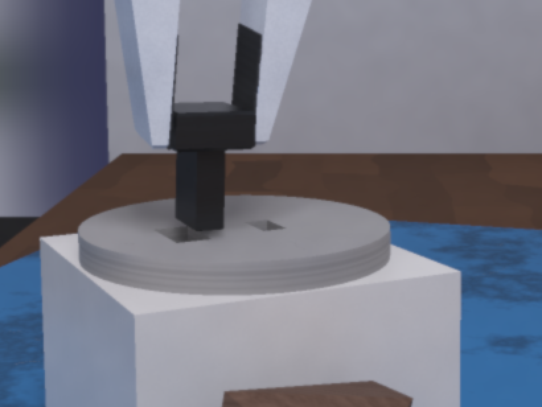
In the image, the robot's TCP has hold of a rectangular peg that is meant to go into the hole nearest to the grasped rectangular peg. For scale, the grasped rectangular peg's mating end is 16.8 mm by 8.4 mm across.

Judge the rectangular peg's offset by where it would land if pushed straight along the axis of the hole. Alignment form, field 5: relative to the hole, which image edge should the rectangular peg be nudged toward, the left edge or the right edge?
Left edge
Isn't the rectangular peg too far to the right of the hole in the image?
Yes
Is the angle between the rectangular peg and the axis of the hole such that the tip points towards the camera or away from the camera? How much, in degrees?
1 degree away
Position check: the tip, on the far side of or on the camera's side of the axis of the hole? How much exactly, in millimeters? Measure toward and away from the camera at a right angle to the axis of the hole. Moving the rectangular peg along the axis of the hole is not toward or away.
0.9 mm to the far side
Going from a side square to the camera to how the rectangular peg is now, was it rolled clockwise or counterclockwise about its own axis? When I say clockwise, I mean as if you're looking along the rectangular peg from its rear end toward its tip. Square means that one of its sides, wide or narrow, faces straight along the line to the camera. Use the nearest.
counterclockwise
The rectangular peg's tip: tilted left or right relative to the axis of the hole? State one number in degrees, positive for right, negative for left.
-2
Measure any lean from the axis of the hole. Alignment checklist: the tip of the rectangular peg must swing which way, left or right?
right
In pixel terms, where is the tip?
(199, 224)
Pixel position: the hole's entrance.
(182, 234)
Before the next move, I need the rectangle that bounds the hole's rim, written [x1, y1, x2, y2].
[153, 226, 212, 243]
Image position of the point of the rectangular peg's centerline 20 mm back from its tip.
(200, 154)
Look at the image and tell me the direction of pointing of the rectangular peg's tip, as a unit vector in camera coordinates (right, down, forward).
[-0.02, 0.99, 0.12]
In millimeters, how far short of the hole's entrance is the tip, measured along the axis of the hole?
2.6 mm
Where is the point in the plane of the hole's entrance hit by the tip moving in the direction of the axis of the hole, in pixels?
(199, 233)
